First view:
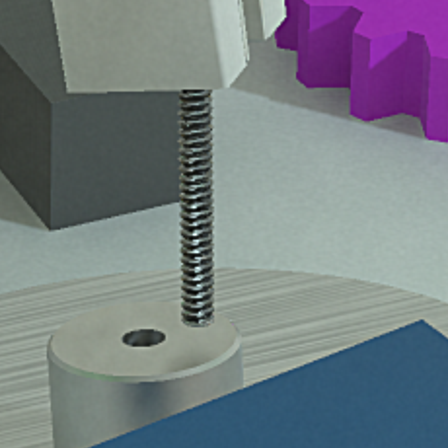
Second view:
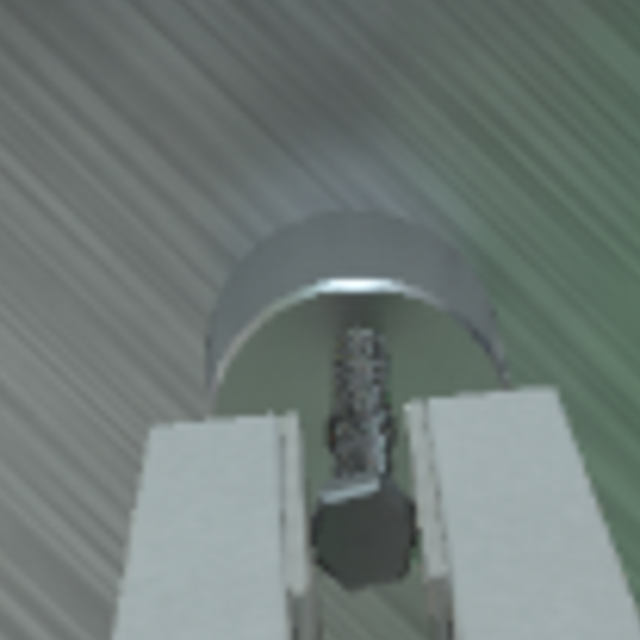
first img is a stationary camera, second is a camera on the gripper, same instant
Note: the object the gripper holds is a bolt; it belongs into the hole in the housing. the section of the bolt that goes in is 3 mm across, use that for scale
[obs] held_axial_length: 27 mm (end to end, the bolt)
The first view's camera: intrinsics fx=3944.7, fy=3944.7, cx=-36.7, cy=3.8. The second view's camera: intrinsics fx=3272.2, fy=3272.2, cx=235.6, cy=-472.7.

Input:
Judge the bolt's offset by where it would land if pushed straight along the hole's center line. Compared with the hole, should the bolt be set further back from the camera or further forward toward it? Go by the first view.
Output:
Further back
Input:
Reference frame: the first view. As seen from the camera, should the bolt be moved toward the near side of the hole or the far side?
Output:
far
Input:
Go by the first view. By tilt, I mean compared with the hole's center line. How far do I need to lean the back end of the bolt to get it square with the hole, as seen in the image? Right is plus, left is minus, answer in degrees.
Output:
-2.6°
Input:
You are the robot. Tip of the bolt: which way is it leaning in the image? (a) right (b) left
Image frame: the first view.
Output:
b
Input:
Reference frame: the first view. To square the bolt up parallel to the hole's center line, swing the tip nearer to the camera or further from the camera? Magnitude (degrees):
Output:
0.7 degrees further
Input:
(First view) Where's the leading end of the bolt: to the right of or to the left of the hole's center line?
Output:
Right
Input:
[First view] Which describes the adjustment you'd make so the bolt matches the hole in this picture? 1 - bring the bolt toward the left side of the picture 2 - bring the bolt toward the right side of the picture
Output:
1
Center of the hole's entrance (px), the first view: (143, 338)
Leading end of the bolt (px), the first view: (197, 321)
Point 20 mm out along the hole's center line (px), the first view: (129, 122)
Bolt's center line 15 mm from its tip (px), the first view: (196, 158)
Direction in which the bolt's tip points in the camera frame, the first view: [0.03, 0.95, 0.31]
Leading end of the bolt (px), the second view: (360, 353)
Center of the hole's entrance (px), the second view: (360, 433)
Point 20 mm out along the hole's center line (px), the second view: (374, 587)
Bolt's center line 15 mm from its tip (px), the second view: (362, 449)
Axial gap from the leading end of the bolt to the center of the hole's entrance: 2.1 mm
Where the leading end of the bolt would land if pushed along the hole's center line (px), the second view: (359, 339)
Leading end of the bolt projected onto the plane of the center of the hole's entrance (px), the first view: (199, 344)
